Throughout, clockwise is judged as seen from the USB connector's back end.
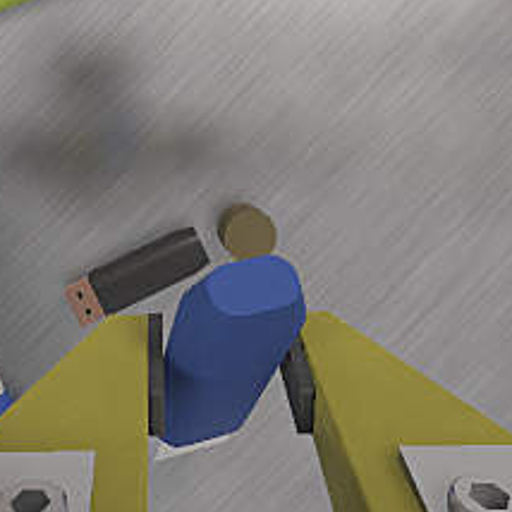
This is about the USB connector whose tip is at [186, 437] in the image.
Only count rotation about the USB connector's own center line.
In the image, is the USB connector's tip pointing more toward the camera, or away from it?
Away
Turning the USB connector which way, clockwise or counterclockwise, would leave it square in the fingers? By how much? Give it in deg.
17° clockwise
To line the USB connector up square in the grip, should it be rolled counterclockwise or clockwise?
Clockwise
